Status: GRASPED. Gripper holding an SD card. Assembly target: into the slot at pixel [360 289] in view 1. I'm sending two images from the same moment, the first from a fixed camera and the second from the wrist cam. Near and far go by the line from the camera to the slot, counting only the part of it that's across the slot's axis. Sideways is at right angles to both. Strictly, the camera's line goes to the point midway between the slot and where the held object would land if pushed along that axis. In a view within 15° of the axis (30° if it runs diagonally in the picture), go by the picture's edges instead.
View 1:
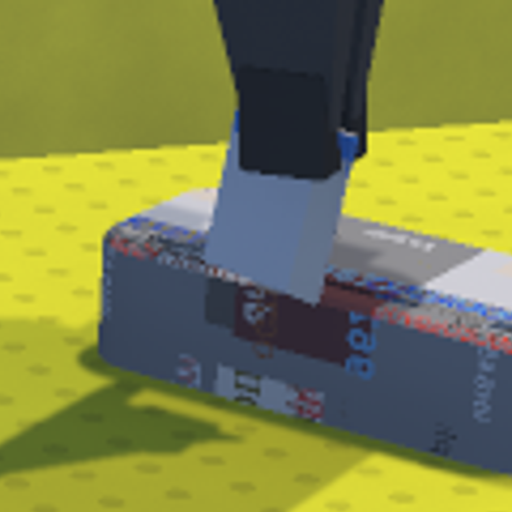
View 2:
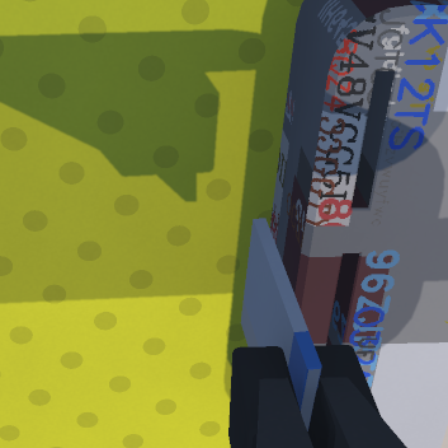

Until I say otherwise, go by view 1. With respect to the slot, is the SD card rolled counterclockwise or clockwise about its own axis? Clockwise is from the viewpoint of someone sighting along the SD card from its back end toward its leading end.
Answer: Counterclockwise

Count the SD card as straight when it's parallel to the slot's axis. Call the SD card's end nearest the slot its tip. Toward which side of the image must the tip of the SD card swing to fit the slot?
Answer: Right

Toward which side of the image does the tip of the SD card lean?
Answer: Left

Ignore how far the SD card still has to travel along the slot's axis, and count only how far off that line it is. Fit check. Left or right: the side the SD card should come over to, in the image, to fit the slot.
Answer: Right

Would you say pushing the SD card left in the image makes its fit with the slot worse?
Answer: Yes

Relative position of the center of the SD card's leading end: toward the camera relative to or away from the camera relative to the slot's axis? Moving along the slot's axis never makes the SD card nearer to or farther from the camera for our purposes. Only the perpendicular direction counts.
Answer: Toward

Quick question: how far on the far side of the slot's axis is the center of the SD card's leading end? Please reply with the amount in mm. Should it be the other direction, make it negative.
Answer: -11
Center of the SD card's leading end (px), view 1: [260, 282]
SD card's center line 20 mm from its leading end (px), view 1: [284, 178]
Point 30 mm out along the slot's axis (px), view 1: [374, 132]
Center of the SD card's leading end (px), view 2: [252, 271]
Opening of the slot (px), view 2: [341, 311]
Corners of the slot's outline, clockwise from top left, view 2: [343, 254], [360, 254], [339, 363], [323, 363]
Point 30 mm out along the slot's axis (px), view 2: [391, 431]
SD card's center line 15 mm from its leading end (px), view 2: [274, 336]
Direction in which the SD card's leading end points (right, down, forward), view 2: [-0.14, -0.63, 0.76]
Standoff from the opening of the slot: 4 mm
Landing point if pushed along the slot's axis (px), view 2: [248, 259]
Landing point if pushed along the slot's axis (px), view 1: [258, 300]
